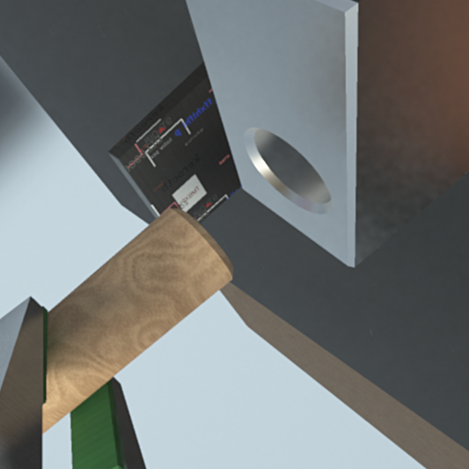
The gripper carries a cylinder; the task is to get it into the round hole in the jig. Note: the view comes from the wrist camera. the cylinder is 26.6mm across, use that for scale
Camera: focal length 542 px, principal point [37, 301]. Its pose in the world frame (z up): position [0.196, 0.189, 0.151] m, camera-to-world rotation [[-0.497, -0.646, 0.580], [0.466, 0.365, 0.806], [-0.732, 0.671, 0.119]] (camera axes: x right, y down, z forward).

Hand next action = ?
Move the cylinder 0.9 mm toward the bottom of the picture and 1.7 mm toward the viewer. Then guide it straight in.
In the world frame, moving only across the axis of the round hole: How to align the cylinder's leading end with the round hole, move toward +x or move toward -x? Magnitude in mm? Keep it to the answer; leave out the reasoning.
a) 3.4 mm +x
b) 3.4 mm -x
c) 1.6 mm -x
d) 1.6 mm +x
c
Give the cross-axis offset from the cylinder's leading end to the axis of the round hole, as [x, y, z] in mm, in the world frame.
[-1.6, -1.1, 0.0]
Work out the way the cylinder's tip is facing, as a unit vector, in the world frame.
[-0.04, -0.01, -1.00]
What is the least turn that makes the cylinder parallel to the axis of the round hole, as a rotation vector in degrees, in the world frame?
[1, -2, 0]
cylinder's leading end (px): [204, 239]
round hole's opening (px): [285, 171]
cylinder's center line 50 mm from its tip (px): [69, 352]
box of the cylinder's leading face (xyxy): [177, 208, 232, 269]
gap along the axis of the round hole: 27.3 mm
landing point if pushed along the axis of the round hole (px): [281, 171]
